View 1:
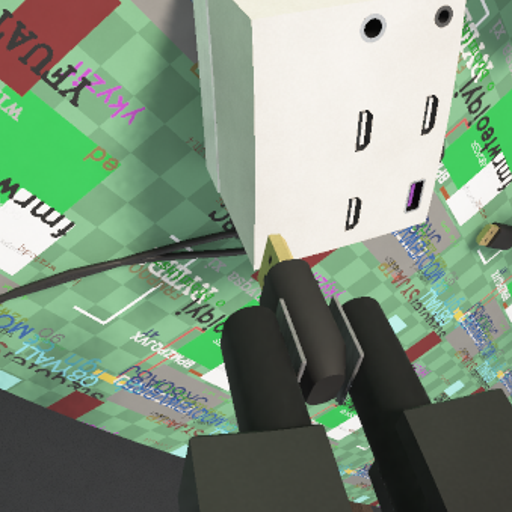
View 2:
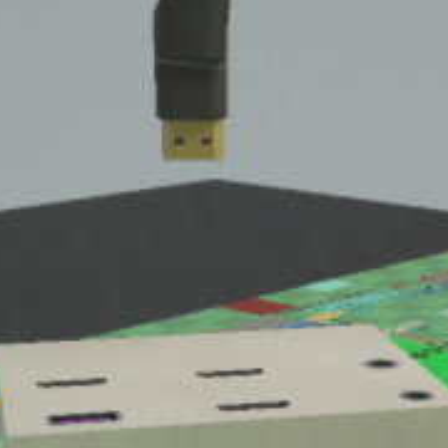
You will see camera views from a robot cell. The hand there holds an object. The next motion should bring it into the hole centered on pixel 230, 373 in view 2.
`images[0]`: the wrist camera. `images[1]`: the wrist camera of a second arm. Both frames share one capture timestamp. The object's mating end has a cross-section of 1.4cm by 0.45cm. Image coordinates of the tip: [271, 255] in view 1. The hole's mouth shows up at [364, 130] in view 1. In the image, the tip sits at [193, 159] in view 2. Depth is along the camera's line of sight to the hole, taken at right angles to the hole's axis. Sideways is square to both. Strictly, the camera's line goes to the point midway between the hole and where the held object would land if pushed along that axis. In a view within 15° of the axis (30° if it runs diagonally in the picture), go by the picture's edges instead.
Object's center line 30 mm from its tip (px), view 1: [314, 360]
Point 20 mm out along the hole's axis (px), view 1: [397, 169]
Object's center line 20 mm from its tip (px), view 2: [191, 67]
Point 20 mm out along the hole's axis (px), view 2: [229, 279]
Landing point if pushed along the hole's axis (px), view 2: [197, 324]
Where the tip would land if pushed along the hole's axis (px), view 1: [224, 160]
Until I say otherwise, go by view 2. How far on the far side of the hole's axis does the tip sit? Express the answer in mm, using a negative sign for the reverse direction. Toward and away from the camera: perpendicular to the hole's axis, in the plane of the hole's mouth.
+43
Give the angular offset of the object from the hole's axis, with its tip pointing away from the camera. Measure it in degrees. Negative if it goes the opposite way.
-3
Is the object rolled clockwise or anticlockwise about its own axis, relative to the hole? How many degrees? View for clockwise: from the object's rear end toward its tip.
Clockwise, 10°
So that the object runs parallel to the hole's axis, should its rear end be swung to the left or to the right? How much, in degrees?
0°
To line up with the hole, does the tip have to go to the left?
No
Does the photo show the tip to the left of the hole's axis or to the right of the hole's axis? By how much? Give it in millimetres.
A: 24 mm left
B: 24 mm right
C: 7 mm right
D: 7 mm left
D
